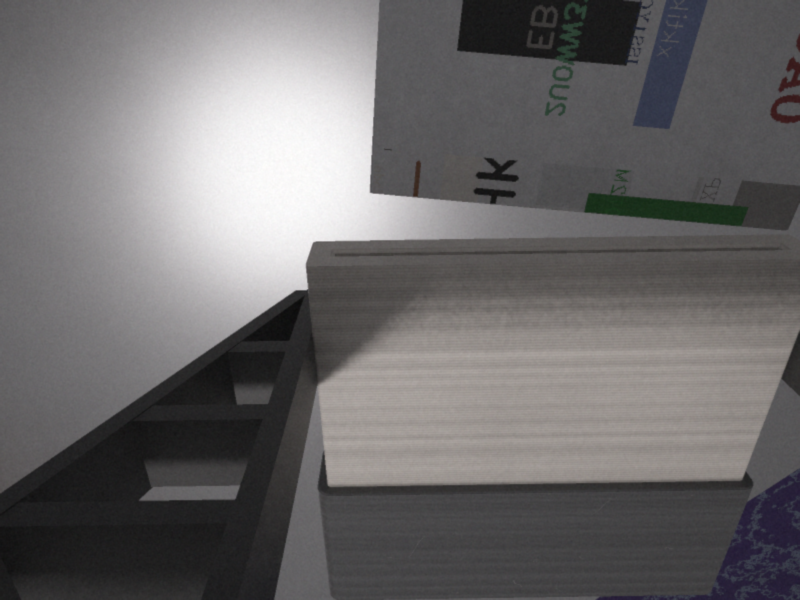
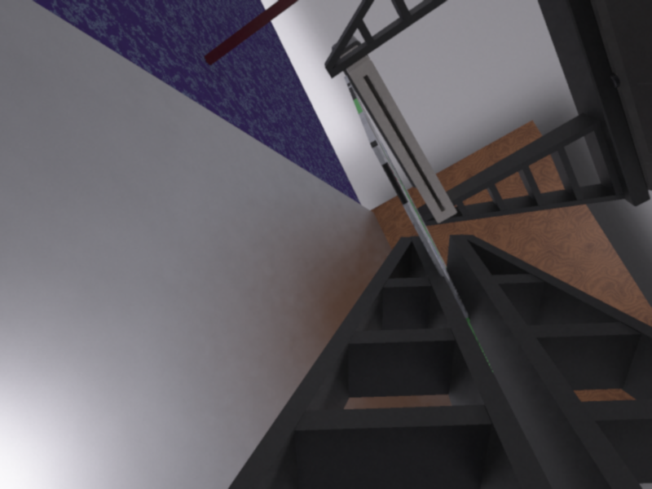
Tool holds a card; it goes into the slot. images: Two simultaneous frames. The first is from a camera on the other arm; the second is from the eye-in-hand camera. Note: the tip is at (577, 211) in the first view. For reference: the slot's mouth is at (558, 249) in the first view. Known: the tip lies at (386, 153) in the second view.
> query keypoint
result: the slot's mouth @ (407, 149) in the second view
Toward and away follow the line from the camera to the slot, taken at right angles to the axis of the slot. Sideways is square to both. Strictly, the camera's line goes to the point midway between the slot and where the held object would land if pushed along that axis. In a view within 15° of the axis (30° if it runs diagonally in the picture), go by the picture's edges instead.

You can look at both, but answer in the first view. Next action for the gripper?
Tilt the card's back end 4.8 degrees left, pivoting on its tip. Turn it 3.2 degrees counterclockwise, as seen from its back end. Shift the card 1.5 mm left and 7.4 mm to the near side. Then slide it straight in.

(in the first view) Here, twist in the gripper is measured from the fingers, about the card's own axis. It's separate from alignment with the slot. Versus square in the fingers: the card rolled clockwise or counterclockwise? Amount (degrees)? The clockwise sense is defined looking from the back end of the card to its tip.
counterclockwise, 28.2 degrees
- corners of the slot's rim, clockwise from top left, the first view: (342, 250), (772, 244), (778, 248), (341, 255)
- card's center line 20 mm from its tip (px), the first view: (617, 42)
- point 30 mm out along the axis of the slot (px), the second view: (431, 185)
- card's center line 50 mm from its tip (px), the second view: (414, 211)
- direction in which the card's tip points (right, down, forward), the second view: [-0.01, -0.43, 0.90]
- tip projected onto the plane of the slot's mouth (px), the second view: (384, 151)
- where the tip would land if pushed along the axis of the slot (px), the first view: (574, 229)

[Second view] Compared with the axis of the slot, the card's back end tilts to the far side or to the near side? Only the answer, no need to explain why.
near side

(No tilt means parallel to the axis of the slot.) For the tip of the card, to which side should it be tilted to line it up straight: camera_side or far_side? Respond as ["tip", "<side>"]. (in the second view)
["tip", "camera_side"]
